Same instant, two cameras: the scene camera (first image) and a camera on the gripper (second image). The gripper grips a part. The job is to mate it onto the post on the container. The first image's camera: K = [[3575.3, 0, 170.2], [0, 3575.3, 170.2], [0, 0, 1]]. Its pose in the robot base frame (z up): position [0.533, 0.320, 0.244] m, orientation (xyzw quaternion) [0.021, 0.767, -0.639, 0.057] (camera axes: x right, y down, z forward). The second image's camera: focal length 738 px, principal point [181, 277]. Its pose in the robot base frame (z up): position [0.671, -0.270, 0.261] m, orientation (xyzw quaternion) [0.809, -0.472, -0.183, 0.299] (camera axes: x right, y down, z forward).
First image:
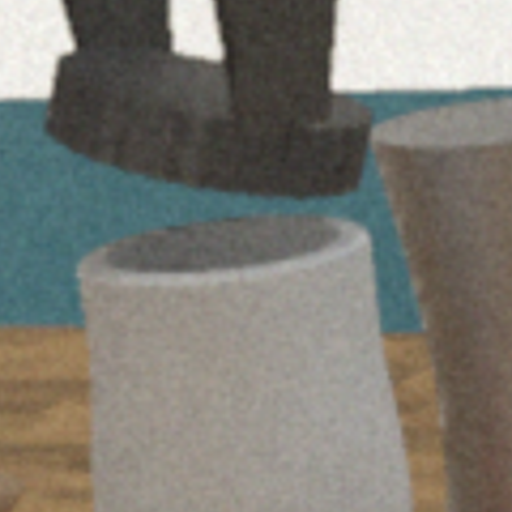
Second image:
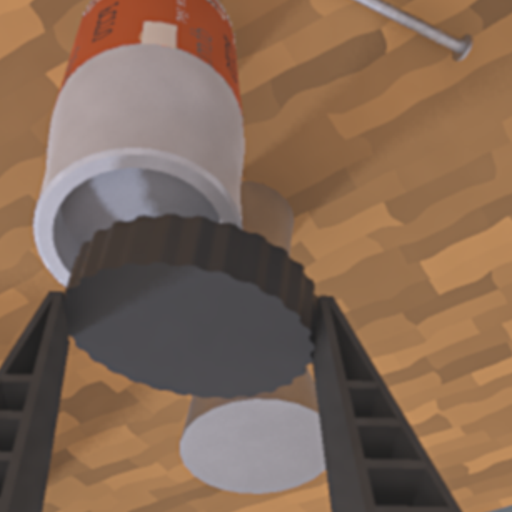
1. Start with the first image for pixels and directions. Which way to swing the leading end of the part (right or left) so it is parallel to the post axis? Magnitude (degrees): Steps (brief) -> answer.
Leading end at [202, 154]
10 mm back along its center line: [211, 102]
If it were straight, that would be at [196, 101]
The difference has a component of 15.5 px right
At about 5.42 px/mm, that's 15.5 / 5.42 = 2.9 mm
Its back end leans asin(2.9 / 10) = 17° that way, so its leading end points left
Answer: Right, 17°
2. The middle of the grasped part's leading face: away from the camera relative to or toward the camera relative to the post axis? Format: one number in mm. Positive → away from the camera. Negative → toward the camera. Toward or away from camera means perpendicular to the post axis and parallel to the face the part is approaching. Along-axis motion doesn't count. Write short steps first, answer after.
The first image: leading end at [202, 154], post at [223, 245]
The second image: leading end at [194, 293], post at [138, 240]
Let g be the gap along the axis, d the offset away from the first image's camera, and s the offset to the right in the first image
s ≈ -1.9 mm
In the first image it looks 17.2 mm out along the axis: 0.98 g + 0.2 d = 17.2
In the second image it looks 14.7 mm across the axis (right is positive): 0.94 d - 0.34 s = 14.7
Solving: g = 14.5 mm, d = 15.0 mm
Answer: 15.0
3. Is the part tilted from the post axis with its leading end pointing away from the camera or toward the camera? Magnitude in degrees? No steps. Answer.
Away, 2°
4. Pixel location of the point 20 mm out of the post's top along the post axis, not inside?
[210, 137]
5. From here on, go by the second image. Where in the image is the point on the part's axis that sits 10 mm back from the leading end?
[187, 328]
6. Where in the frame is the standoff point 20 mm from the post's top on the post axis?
[133, 293]
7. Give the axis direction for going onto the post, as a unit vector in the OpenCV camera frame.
[0.01, -0.66, 0.75]
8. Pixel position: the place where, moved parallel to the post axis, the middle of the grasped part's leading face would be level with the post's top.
[194, 256]
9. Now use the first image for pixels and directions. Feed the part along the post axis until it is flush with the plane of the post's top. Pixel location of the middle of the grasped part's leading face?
[211, 231]
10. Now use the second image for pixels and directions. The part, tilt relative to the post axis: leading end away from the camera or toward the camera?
Toward
